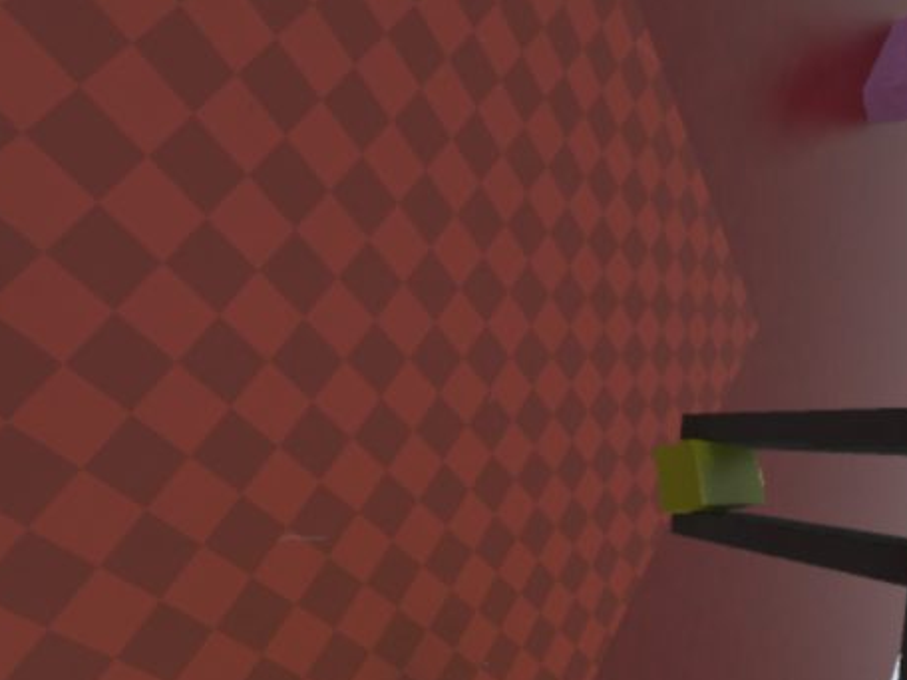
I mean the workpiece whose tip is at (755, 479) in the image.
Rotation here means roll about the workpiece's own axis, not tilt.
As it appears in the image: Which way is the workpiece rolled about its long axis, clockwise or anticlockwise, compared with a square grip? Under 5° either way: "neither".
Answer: Anticlockwise
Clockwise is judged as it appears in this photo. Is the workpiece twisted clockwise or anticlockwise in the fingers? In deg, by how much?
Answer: 16° anticlockwise
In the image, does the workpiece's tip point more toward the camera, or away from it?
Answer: Away
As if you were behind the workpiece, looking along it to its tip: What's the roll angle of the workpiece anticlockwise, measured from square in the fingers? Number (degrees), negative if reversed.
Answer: 16
